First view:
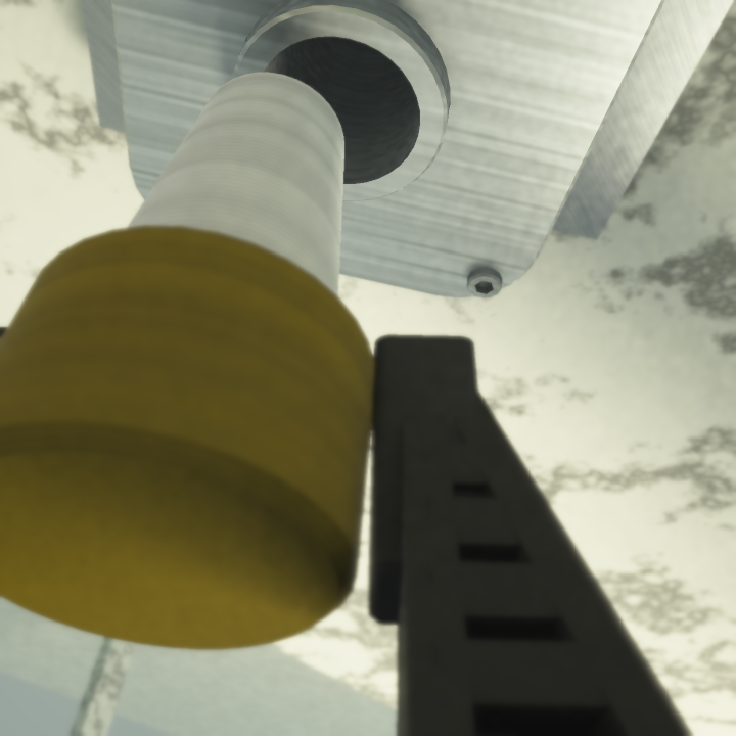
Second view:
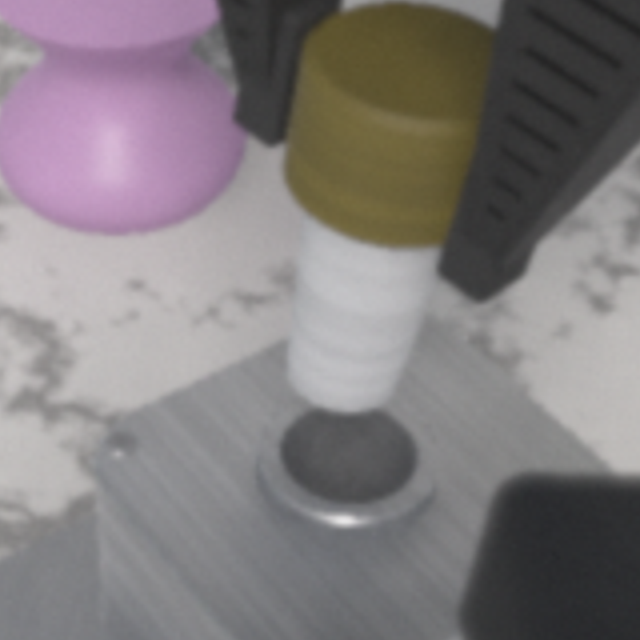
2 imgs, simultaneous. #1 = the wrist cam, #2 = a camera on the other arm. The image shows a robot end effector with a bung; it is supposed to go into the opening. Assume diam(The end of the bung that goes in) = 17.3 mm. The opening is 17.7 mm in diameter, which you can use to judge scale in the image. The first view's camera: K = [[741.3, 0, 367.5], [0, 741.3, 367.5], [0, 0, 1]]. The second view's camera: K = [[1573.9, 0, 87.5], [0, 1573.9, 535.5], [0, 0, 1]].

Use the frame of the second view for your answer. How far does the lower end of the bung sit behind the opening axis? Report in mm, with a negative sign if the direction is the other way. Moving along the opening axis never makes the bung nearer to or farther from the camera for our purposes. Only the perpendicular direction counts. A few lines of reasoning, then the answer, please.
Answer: The second view: leading end at x=341, y=372, opening at x=348, y=452
The first view: leading end at x=273, y=141, opening at x=337, y=116
Let g be the gap along the axis, d the offset away from the second view's camera, and s the offset to the right in the second view
s ≈ -2.1 mm
In the second view it looks 9.9 mm out along the axis: 0.69 g + 0.73 d + 0.01 s = 9.9
In the first view it looks 4.1 mm out along the axis: 0.57 g - 0.49 d - 0.66 s = 4.1
Solving: g = 9.1 mm, d = 5.0 mm
Final answer: 5.0

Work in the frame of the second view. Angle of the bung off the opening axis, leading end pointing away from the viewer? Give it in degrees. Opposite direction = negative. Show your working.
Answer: Leading end at x=341, y=372
30 mm back along its center line: x=390, y=177
If it were straight, that would be at x=364, y=178
The difference has a component of 4.4 px away from the viewer
At about 5.54 px/mm, that's 4.4 / 5.54 = 0.8 mm
Its rear end leans asin(0.8 / 30) = 2° that way, so its leading end points toward the viewer
Final answer: -2
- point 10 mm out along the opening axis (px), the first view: x=321, y=174
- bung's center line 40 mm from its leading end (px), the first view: x=165, y=490
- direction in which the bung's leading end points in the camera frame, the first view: [0.08, -0.73, 0.67]
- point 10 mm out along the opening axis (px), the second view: x=355, y=397
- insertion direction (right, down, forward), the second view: [0.04, 0.64, 0.77]
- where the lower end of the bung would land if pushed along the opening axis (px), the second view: x=335, y=422
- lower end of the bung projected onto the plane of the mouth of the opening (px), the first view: x=291, y=89

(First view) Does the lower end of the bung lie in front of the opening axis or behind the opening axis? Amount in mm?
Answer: in front, 1.1 mm

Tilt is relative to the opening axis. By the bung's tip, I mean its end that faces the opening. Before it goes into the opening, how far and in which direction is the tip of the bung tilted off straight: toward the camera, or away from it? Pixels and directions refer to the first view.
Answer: 5° away from the camera

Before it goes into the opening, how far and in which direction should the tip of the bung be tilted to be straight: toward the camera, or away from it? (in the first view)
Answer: 5° toward the camera
